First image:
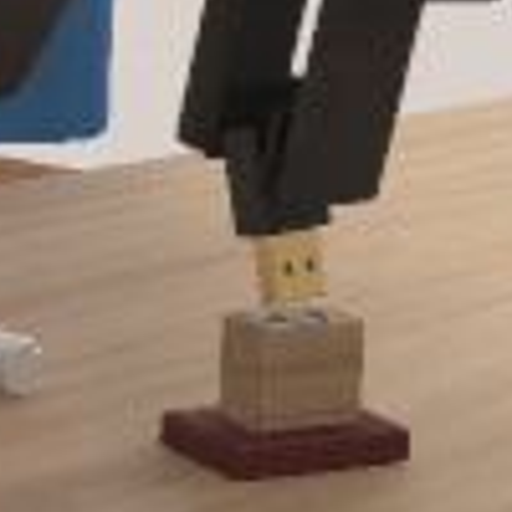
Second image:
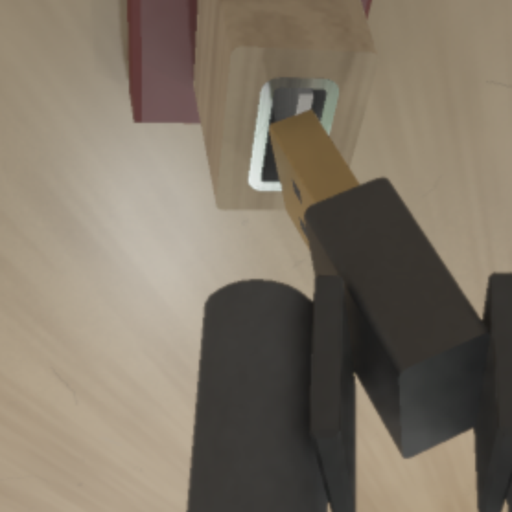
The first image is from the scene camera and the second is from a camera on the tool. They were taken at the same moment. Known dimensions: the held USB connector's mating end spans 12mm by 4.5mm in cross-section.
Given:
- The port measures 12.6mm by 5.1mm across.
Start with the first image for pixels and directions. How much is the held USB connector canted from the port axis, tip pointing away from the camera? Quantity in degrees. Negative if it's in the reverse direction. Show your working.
If it were straight, the held USB connector would be seen about 78° from end-on
It's seen about 86° from end-on
Its rear end leans 86 - 78 = 8° away from the camera, so its tip points towards the camera
Answer: -8
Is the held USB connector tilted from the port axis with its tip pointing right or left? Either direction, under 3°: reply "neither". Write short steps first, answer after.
Tip at [294, 300]
30 mm back along its center line: [269, 126]
If it were straight, that would be at [302, 127]
The difference has a component of 33.8 px left
At about 5.9 px/mm, that's 33.8 / 5.9 = 5.7 mm
Its rear end leans asin(5.7 / 30) = 11° that way, so its tip points right
Answer: Right
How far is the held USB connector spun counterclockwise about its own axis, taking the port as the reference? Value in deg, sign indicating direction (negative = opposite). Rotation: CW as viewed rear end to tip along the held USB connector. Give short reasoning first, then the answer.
Across its tip, its midline runs from [285, 301] to [304, 299]
Matched to the port, that would run from [288, 300] to [301, 300]
So it's rolled about 15° counterclockwise
Answer: 15
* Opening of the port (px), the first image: [293, 318]
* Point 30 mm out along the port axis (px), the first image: [302, 145]
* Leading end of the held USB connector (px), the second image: [297, 161]
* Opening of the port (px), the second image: [291, 138]
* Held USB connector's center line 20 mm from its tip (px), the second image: [389, 312]
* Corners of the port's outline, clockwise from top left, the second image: [274, 86], [328, 88], [307, 182], [259, 182]
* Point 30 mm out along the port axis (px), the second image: [355, 398]
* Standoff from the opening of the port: 3.1 mm
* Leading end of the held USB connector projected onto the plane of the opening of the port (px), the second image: [291, 138]
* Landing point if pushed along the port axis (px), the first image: [293, 318]
